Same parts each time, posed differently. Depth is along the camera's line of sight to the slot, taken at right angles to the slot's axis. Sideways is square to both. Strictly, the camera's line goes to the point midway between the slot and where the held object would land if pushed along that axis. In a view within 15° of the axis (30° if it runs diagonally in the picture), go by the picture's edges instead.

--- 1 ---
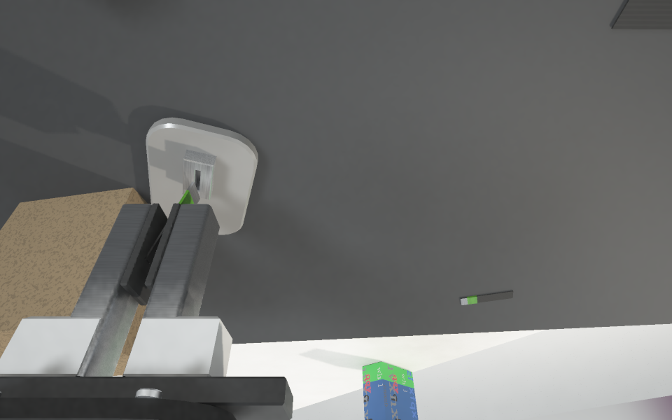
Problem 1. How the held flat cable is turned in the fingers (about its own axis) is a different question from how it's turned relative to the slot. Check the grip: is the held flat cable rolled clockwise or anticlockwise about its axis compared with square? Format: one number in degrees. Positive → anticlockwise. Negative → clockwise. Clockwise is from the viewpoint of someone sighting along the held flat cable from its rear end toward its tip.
-5.8

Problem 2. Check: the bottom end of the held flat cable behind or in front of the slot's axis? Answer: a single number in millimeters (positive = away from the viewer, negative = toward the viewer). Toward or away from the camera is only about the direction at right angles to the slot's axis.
+3

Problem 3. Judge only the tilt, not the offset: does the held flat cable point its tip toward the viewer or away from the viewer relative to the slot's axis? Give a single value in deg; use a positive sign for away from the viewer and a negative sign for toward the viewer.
-9.4

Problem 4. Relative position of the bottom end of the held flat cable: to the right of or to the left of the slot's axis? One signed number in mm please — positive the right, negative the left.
+1

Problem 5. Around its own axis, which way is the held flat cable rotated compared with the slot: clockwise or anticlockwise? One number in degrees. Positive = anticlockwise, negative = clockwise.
+12.3

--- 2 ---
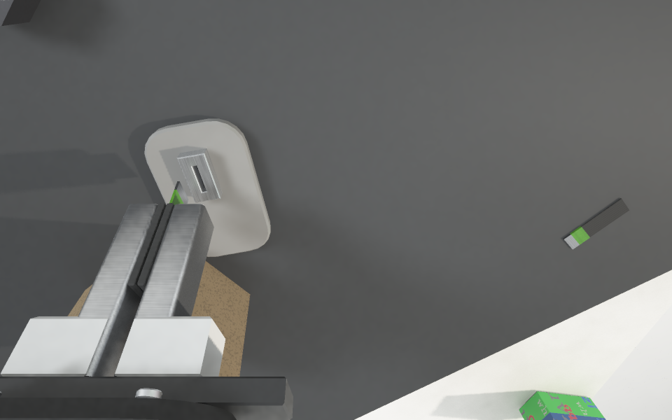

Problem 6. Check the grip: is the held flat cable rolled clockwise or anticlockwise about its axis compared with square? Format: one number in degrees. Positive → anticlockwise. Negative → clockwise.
0.0

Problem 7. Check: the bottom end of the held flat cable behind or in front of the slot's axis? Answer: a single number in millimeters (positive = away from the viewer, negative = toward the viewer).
+4

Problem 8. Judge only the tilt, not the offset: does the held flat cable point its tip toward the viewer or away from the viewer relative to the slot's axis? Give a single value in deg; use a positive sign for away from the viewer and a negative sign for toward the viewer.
-19.5

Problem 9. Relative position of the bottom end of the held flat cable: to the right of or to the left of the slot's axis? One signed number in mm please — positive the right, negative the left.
-3

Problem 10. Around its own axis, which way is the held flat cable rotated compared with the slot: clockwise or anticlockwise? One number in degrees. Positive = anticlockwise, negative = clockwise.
-7.2

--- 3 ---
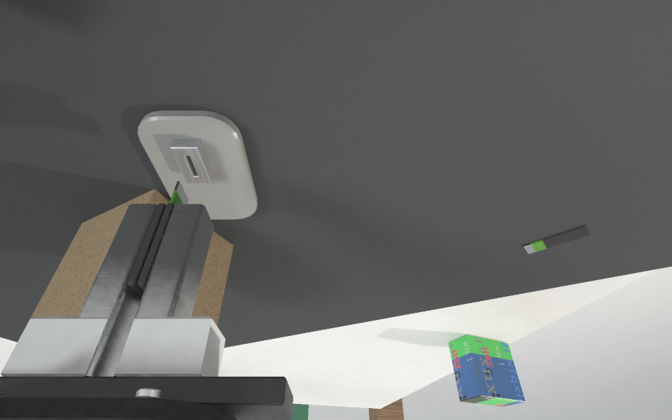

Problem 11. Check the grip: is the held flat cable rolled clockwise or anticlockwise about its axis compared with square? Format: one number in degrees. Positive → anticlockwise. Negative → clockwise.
0.0

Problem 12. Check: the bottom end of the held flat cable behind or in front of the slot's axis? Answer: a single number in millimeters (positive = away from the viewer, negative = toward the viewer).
0

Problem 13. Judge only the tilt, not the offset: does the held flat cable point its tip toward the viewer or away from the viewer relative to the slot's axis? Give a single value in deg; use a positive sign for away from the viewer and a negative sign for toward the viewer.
0.0

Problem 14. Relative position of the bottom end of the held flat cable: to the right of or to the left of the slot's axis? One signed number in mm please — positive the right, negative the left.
0

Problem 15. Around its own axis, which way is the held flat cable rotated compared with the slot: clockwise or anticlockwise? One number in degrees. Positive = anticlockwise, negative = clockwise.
0.0

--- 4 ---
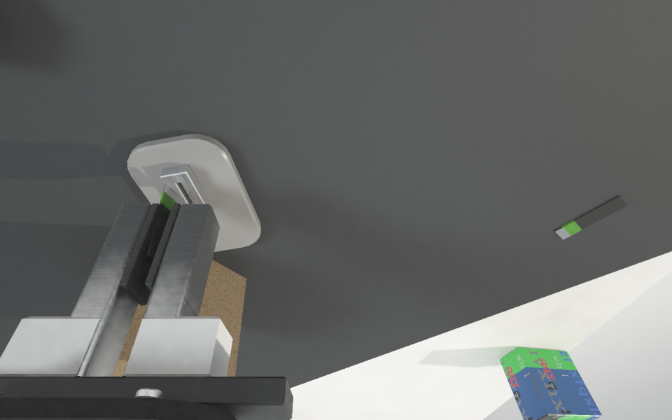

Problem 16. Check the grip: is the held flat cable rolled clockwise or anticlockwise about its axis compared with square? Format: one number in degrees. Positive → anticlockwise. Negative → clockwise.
+22.2

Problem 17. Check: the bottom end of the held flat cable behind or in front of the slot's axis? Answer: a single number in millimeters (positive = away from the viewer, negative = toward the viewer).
-2

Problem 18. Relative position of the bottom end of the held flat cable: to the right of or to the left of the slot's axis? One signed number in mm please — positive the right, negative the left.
-3

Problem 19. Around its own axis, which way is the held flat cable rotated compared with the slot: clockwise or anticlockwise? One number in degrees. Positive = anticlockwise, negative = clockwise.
+13.3

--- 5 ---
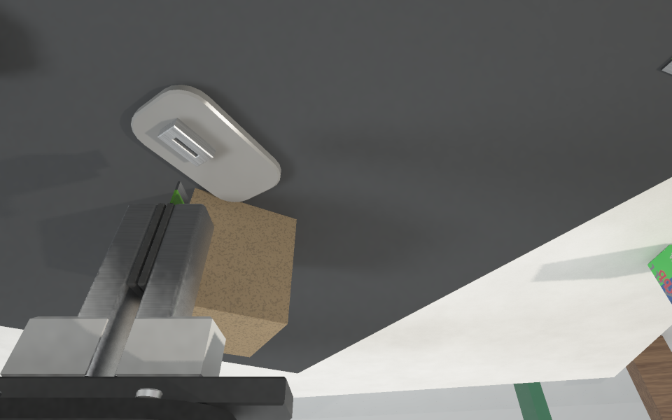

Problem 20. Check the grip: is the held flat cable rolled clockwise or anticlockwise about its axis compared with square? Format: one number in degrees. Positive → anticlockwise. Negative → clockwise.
0.0

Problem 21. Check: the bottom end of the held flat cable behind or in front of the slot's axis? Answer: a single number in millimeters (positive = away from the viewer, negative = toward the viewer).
0

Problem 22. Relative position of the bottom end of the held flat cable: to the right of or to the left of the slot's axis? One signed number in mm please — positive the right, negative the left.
+5

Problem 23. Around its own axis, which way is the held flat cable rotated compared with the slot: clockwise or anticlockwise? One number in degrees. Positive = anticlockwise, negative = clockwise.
-33.3

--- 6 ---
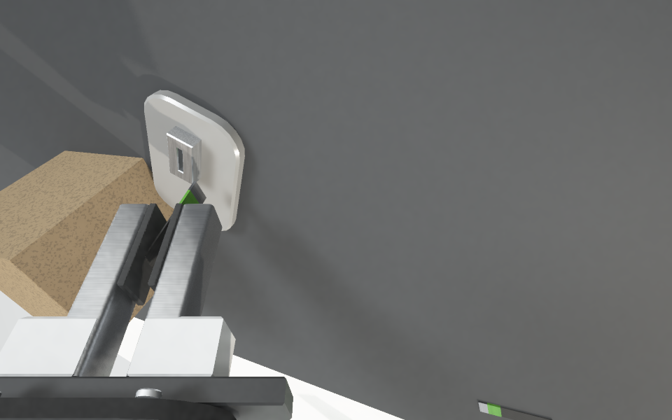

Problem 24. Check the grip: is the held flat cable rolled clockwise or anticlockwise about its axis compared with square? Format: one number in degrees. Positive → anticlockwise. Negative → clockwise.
+4.1

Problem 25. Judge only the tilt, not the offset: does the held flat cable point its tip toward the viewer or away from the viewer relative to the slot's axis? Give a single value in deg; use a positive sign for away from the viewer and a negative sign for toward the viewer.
-7.6

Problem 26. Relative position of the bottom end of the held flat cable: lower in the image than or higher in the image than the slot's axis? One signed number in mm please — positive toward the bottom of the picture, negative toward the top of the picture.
+12

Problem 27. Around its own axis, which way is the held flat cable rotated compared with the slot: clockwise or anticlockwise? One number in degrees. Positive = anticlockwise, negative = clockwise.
+16.8

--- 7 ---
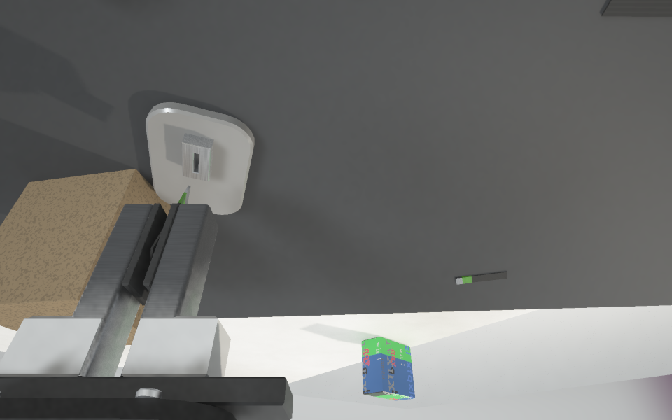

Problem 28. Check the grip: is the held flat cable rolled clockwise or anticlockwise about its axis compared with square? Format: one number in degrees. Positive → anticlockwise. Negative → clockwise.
-22.0

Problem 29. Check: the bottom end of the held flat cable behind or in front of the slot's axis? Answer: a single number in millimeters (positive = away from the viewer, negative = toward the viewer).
+6

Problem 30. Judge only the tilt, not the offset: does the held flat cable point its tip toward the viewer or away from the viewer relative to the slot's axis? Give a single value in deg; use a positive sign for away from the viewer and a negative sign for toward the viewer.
+12.7

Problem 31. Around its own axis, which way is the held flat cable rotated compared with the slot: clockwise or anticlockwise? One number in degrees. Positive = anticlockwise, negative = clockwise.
-3.5
